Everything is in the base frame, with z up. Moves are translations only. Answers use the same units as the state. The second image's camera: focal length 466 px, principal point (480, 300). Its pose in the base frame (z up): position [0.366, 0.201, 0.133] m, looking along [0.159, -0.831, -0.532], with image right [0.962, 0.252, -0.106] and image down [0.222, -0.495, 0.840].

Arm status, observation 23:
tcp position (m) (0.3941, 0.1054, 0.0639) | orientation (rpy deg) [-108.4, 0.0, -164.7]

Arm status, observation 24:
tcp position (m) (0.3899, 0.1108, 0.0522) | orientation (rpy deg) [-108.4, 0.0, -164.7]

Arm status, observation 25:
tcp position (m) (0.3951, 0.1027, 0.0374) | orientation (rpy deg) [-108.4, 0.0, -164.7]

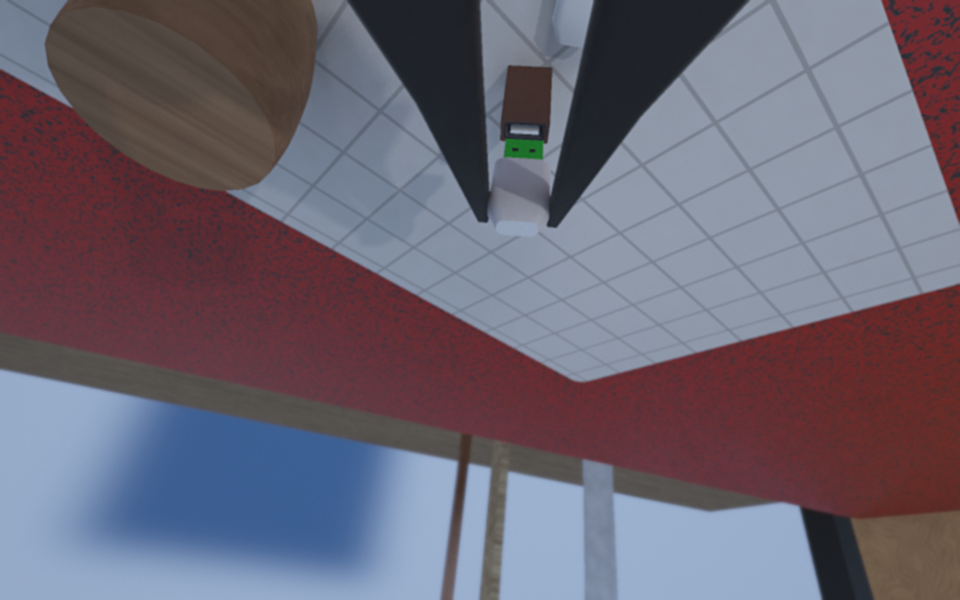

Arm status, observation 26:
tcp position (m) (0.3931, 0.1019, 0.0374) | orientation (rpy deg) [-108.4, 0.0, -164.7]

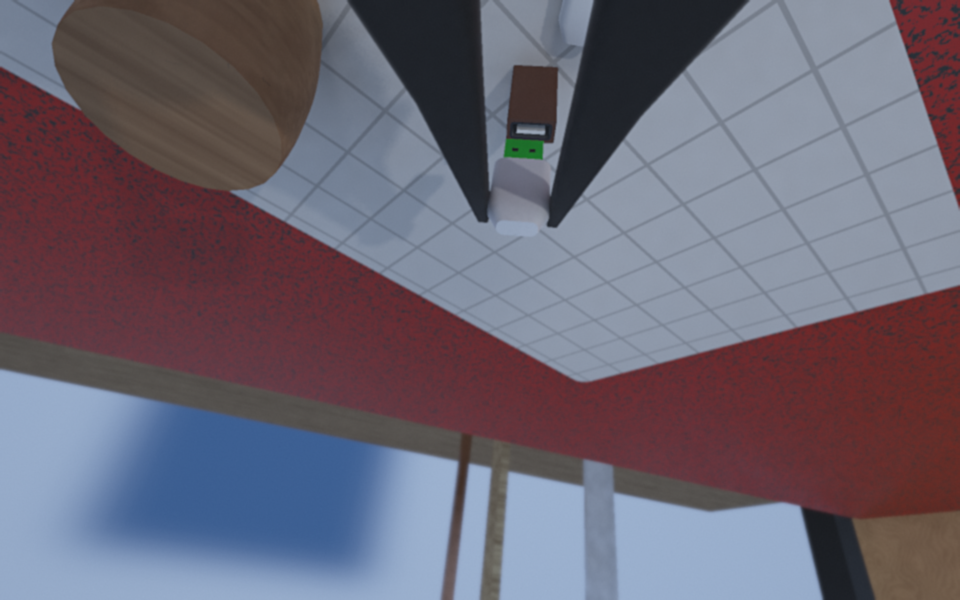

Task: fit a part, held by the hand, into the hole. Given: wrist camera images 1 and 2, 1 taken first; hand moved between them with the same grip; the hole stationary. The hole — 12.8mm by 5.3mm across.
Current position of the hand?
(0.3931, 0.1019, 0.0374)
